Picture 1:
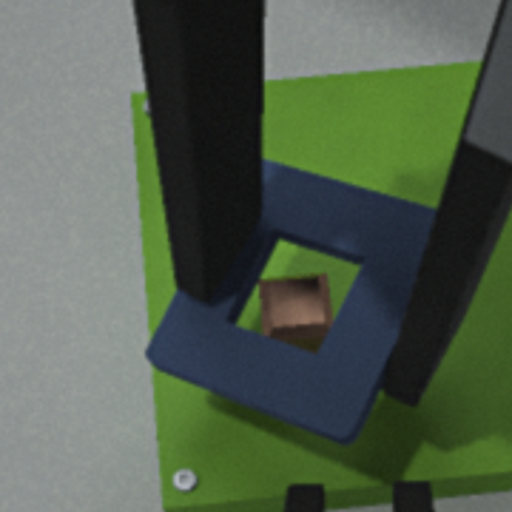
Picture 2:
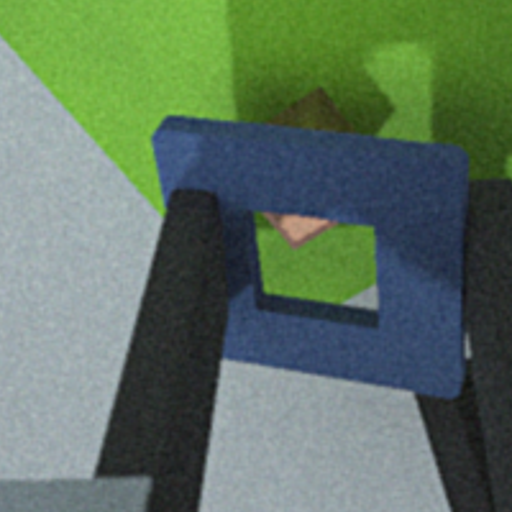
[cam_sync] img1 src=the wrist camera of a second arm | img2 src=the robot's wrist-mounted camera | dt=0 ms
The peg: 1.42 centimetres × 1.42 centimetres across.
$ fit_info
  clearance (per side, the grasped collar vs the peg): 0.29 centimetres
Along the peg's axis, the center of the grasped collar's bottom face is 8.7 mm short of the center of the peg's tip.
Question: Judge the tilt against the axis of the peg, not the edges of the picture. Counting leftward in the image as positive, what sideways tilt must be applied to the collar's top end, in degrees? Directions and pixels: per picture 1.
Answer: -16°

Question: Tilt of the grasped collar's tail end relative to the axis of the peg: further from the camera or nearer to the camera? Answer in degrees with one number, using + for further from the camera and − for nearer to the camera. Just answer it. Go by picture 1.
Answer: -1

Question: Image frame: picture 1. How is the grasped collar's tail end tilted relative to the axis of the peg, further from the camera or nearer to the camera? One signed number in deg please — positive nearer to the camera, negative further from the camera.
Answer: 1

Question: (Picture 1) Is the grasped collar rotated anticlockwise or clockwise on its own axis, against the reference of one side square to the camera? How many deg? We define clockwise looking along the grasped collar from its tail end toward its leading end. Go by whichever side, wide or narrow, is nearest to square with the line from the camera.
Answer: 35° anticlockwise

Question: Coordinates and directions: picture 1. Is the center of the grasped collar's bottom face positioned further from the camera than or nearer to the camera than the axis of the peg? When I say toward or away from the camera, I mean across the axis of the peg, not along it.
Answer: nearer

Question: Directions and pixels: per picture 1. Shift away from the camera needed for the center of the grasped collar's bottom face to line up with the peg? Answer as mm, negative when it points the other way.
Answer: 5.0

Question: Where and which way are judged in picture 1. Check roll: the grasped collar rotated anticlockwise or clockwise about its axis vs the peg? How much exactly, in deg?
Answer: 34° clockwise

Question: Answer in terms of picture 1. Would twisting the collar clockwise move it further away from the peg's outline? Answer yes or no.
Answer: Yes

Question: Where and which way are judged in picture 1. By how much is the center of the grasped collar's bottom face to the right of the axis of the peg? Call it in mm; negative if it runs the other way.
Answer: 0.9

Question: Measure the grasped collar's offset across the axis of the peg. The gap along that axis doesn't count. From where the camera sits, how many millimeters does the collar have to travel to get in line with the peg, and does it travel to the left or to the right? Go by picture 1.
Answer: 0.9 mm, to the left
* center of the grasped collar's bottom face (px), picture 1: [300, 300]
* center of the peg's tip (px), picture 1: [296, 301]
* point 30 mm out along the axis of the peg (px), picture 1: [293, 206]
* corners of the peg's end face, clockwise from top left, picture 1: [267, 281], [318, 276], [324, 322], [273, 327]
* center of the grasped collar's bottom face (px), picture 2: [320, 252]
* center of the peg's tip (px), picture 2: [301, 202]
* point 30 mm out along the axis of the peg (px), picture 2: [285, 308]
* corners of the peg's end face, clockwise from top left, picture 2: [256, 195], [308, 162], [347, 210], [295, 241]
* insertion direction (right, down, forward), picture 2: [0.09, -0.54, 0.83]
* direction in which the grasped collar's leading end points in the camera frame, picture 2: [0.31, -0.65, 0.69]
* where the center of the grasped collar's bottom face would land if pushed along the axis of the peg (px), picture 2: [323, 224]
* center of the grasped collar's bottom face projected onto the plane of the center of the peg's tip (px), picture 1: [301, 324]
